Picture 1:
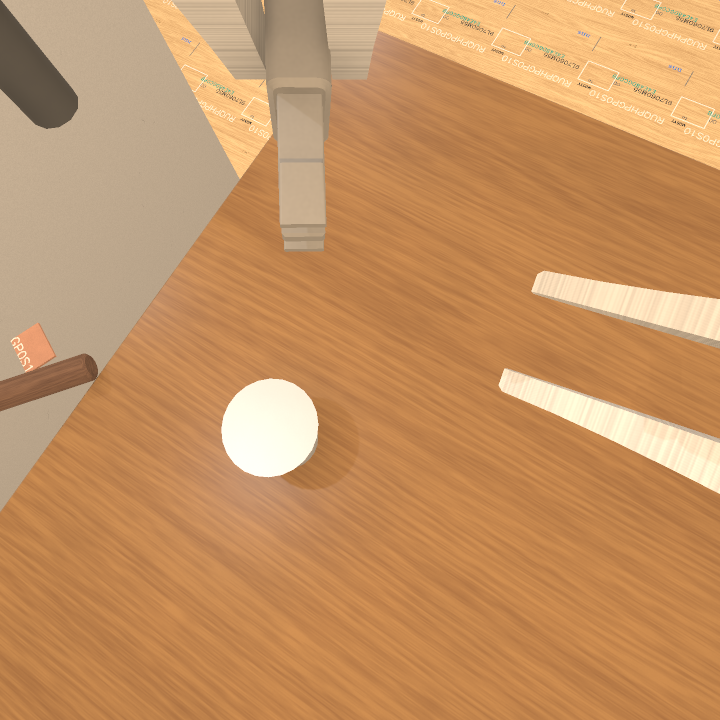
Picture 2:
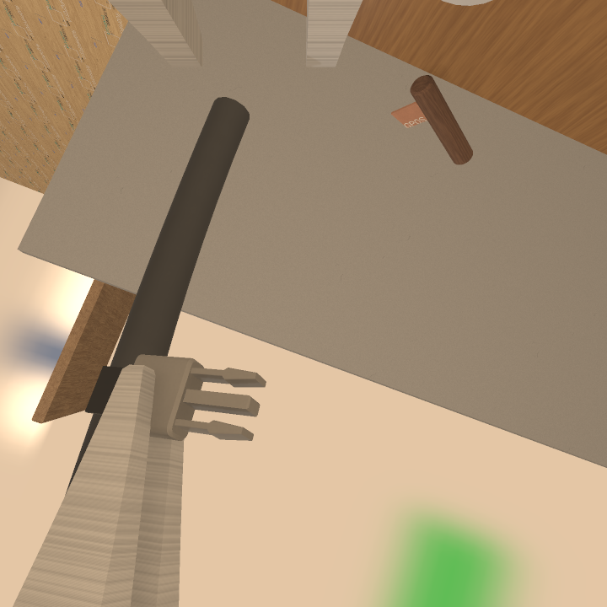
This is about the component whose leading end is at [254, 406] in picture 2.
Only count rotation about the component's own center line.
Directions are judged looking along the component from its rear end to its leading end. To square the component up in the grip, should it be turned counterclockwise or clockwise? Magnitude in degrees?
Clockwise, 5 degrees
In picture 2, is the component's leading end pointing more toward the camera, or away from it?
Toward
